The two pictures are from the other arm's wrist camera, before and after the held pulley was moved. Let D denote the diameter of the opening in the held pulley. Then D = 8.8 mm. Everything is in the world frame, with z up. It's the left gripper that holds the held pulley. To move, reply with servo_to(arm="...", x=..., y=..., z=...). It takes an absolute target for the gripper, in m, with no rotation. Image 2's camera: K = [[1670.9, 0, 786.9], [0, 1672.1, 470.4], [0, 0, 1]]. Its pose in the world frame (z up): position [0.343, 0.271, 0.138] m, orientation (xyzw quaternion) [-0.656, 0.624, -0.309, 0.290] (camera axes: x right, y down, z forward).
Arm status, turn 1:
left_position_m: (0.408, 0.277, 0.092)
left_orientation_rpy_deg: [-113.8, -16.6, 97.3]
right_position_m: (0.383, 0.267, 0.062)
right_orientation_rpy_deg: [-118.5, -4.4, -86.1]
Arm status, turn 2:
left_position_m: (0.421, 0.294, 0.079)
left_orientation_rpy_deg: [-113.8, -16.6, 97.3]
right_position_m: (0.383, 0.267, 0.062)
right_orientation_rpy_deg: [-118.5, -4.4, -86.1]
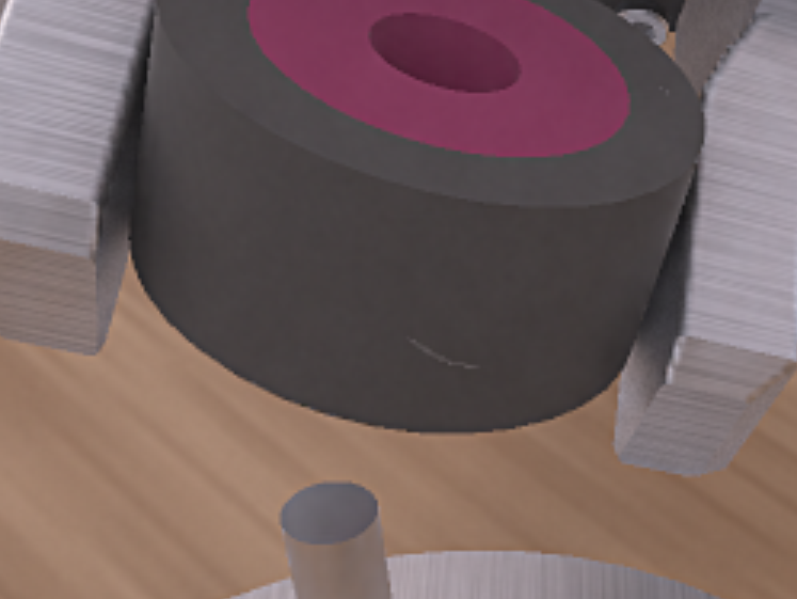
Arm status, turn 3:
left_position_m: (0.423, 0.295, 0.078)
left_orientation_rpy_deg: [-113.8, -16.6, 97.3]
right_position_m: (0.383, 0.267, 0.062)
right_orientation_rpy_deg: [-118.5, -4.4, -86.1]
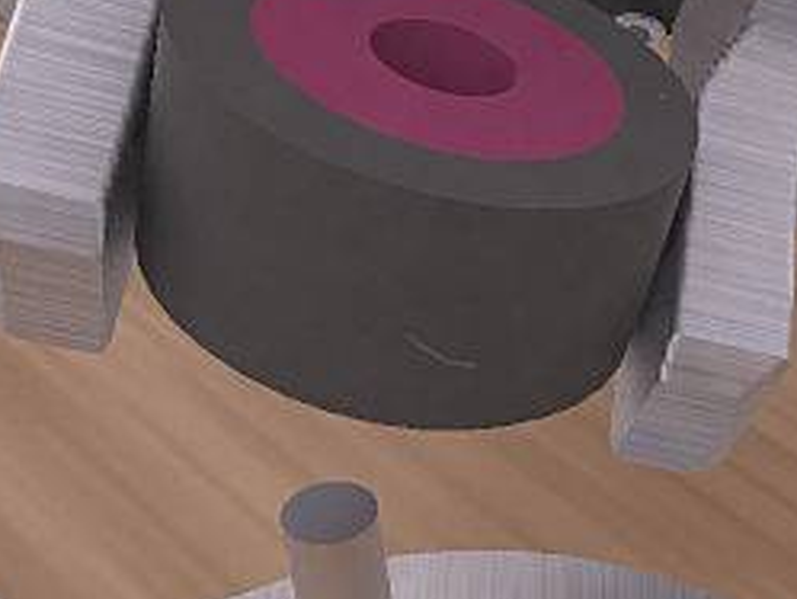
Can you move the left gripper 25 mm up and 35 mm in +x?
servo_to(arm="left", x=0.458, y=0.295, z=0.103)

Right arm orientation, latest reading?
[-118.5, -4.4, -86.1]
